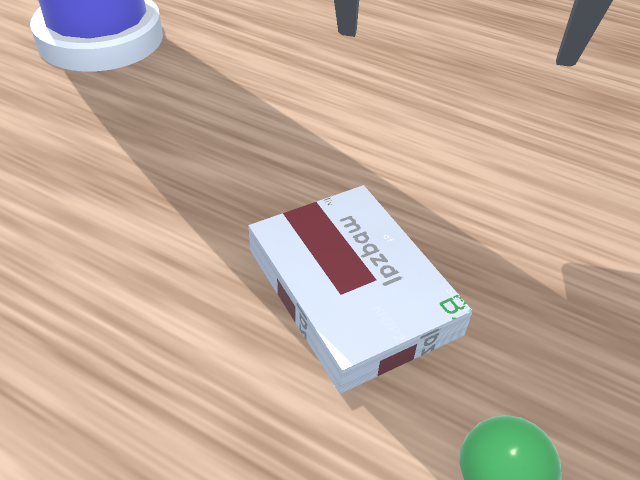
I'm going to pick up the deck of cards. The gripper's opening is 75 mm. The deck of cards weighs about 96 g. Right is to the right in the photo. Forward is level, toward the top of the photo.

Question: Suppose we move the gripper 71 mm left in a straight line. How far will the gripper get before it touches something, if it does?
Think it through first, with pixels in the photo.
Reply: Path of the gripper's tip: (453, 48) to (264, 42)
Height above the table: 123 mm to 123 mm
Nothing is in the way.
Answer: All the way
